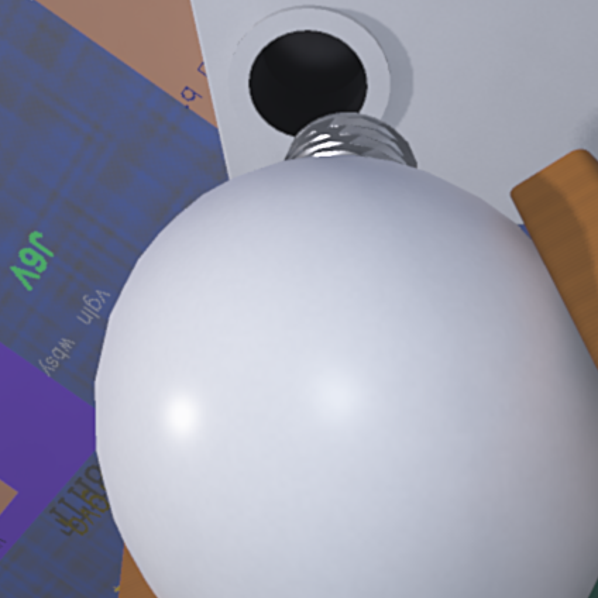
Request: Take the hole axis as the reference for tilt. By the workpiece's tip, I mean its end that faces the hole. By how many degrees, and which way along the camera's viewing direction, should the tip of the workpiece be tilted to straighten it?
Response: 3° toward the camera

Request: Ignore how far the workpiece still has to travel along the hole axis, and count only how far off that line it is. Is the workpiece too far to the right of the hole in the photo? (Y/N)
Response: Y

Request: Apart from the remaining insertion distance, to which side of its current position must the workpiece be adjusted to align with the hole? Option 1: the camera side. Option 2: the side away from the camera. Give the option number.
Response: 1

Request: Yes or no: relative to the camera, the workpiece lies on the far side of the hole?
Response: Yes

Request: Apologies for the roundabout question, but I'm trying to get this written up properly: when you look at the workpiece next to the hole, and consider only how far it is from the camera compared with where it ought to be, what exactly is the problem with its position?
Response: It's too far from the camera
